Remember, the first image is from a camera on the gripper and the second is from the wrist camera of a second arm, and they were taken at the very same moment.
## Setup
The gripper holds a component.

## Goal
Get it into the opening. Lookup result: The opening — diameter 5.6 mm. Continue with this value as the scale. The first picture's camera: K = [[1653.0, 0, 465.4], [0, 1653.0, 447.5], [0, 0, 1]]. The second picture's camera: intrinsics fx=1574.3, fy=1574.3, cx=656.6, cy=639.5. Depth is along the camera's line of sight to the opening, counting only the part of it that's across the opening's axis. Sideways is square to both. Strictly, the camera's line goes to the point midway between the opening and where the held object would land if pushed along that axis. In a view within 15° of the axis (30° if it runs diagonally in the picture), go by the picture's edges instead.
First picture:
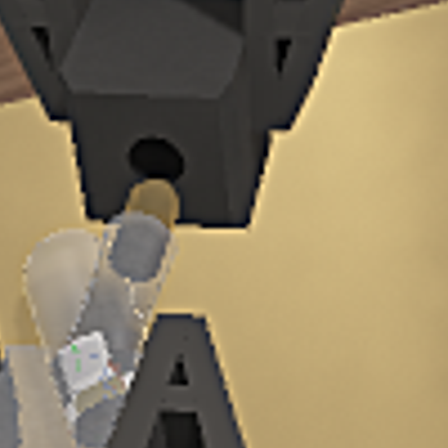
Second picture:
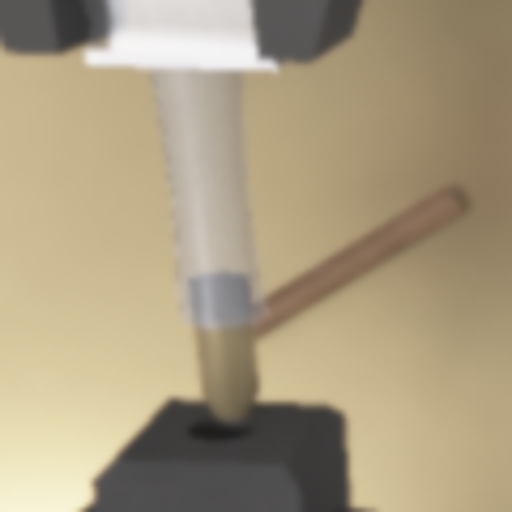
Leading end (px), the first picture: (159, 190)
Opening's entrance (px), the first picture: (156, 161)
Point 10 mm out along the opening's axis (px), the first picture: (134, 221)
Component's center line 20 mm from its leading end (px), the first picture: (115, 317)
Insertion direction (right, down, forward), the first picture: [0.07, -0.69, 0.72]
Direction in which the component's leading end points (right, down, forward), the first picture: [0.07, -0.69, 0.72]
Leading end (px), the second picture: (233, 414)
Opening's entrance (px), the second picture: (221, 429)
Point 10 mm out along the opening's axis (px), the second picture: (208, 312)
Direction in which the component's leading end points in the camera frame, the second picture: [-0.02, 0.88, 0.47]
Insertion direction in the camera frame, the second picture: [-0.02, 0.88, 0.47]
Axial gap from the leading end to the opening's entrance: 0 mm
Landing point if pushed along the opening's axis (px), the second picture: (233, 416)
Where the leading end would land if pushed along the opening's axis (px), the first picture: (159, 189)
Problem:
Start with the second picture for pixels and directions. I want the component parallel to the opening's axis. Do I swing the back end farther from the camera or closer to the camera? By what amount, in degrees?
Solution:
0°
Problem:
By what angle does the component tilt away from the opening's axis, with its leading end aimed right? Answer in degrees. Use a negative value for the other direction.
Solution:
0
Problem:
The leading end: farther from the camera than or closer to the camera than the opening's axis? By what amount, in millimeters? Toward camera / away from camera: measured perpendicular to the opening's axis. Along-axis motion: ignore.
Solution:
3 mm farther
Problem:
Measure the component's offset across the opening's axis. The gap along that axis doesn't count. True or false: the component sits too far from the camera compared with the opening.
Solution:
True
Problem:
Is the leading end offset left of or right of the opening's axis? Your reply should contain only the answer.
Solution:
Right
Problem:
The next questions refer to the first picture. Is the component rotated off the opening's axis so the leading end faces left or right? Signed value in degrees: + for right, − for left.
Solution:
0
